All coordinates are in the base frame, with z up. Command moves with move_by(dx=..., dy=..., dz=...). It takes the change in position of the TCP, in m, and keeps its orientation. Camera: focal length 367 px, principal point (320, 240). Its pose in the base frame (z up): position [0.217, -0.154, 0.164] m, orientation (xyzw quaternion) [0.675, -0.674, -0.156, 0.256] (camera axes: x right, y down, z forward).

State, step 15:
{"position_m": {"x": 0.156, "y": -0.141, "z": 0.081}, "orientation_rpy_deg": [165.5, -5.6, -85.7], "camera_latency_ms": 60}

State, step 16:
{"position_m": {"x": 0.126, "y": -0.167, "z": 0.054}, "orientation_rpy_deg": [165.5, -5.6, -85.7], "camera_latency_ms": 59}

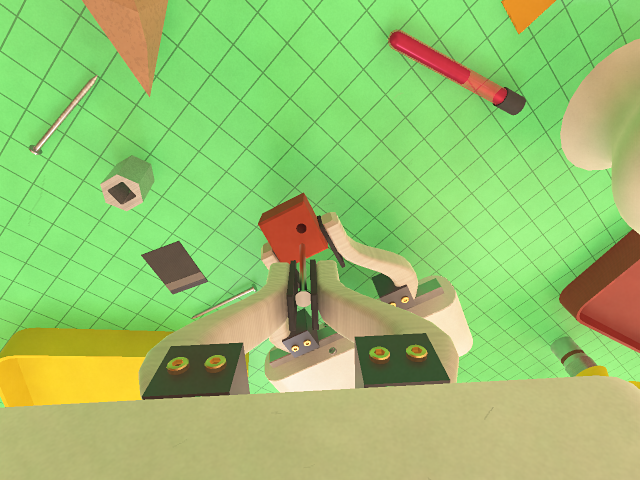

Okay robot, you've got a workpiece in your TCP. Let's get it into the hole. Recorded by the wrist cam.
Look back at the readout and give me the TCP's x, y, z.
{"x": 0.126, "y": -0.167, "z": 0.054}
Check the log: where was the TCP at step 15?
{"x": 0.156, "y": -0.141, "z": 0.081}
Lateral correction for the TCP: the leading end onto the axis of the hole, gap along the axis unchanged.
move_by(dx=0.007, dy=0.000, dz=-0.002)
